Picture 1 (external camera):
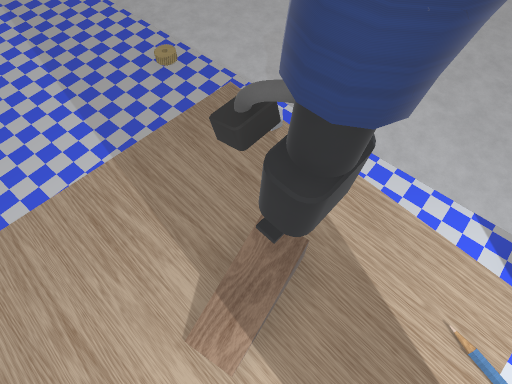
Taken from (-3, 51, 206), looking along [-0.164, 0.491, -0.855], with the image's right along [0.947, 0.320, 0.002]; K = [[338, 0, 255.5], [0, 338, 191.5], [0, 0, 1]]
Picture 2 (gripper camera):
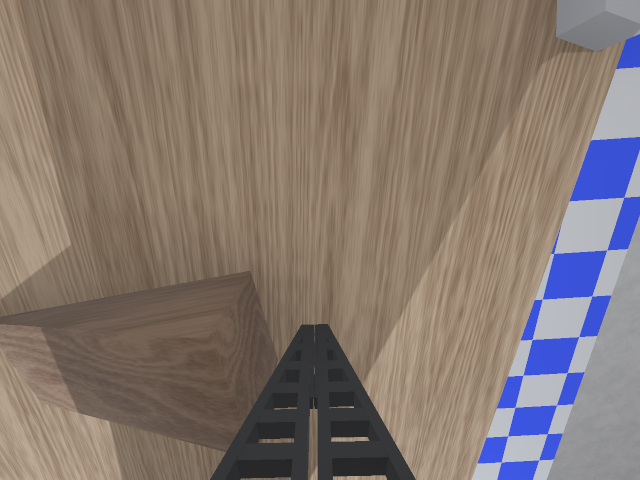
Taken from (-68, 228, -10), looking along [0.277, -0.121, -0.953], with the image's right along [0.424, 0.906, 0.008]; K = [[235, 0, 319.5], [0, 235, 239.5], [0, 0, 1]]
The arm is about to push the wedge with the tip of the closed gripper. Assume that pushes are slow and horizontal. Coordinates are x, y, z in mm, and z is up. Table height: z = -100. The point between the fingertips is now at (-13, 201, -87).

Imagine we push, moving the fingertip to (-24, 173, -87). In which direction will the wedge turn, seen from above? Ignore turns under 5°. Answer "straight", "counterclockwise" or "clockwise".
straight
